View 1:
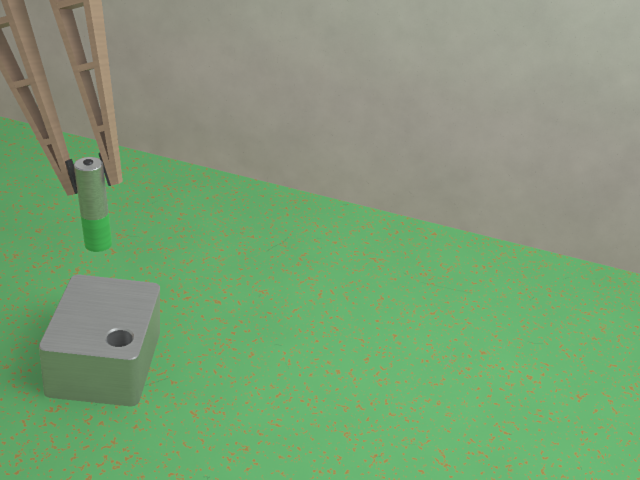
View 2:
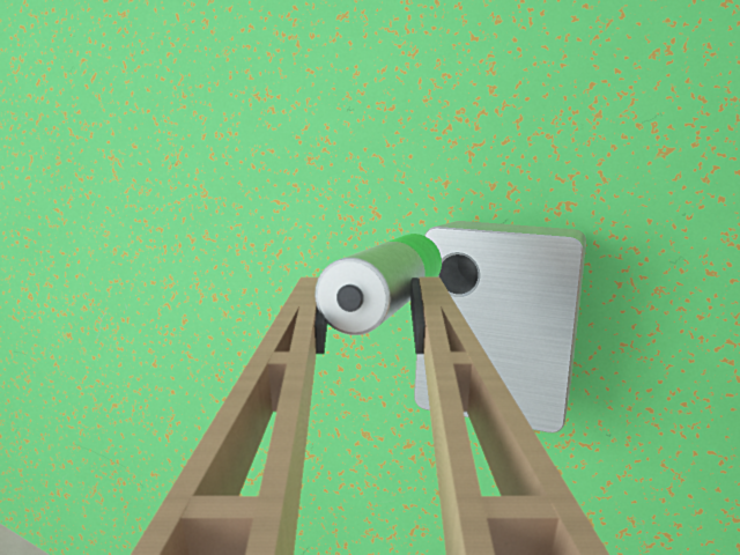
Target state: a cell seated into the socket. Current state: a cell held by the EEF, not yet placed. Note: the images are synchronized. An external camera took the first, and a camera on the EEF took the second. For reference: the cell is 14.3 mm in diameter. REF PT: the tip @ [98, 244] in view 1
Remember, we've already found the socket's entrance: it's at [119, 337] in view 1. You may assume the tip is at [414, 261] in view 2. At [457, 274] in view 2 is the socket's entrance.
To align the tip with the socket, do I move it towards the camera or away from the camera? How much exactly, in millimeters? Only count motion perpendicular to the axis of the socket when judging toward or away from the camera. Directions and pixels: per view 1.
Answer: 13.4 mm away
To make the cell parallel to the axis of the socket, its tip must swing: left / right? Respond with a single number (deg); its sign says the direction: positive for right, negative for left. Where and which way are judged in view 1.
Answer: -3.4
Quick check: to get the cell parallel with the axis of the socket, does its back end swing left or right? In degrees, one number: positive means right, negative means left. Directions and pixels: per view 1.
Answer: 3.4
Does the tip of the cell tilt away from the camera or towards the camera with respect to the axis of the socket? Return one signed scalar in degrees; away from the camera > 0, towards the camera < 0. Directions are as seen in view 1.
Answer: -1.2
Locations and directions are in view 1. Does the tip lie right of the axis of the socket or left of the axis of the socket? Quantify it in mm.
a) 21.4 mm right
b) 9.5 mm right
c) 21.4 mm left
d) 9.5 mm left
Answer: d
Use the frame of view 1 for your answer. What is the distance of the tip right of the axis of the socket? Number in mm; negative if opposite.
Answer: -9.5
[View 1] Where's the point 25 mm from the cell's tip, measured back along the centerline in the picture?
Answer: [93, 205]
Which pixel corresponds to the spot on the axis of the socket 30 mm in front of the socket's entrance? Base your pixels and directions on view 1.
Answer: [118, 298]
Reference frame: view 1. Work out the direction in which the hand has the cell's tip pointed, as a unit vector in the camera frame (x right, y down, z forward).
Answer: [-0.05, 0.83, 0.56]
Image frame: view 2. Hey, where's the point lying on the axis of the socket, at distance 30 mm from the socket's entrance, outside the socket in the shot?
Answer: [437, 287]
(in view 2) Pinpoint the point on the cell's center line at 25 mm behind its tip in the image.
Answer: [388, 276]
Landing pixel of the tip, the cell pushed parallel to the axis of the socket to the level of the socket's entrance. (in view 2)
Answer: [475, 236]
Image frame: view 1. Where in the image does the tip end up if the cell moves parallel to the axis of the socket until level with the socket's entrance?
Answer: [103, 353]
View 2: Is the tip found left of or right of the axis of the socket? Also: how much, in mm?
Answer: 6.4 mm right
